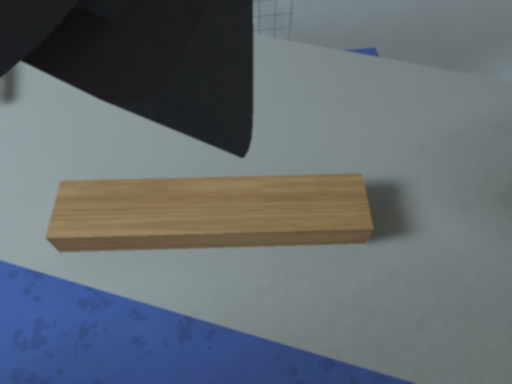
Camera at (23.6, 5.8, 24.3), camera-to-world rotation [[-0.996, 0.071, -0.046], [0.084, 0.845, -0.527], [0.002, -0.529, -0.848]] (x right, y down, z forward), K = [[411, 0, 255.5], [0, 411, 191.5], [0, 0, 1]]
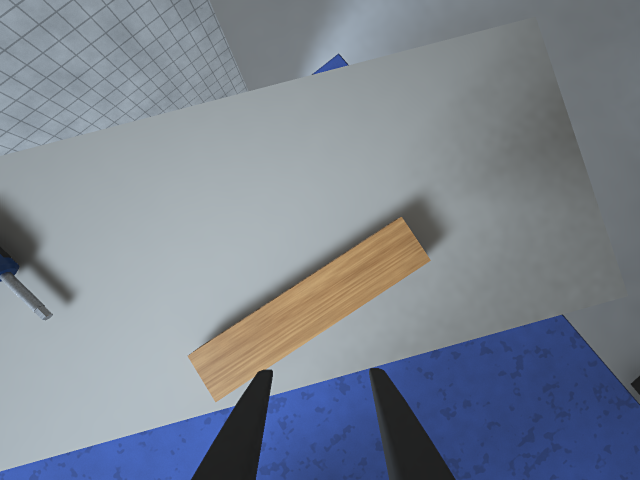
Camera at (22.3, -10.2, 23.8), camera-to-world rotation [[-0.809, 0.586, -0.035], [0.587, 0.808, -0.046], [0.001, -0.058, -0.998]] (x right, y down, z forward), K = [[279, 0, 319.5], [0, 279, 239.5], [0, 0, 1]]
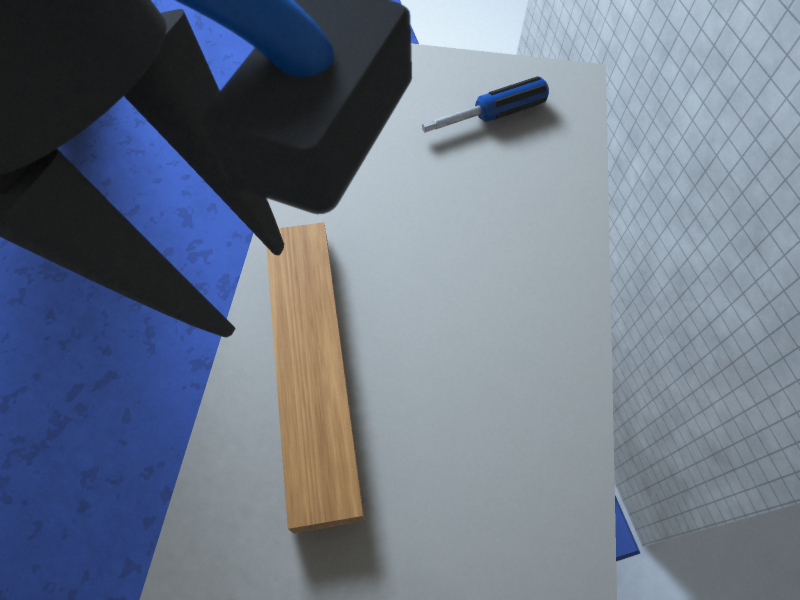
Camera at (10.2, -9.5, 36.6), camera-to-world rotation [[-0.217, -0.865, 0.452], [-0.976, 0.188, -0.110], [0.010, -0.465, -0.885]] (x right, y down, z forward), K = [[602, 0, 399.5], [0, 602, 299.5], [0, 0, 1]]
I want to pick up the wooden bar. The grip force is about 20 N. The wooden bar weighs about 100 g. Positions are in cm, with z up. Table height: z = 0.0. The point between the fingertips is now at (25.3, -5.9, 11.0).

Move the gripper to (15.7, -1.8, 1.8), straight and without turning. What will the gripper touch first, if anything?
Nothing
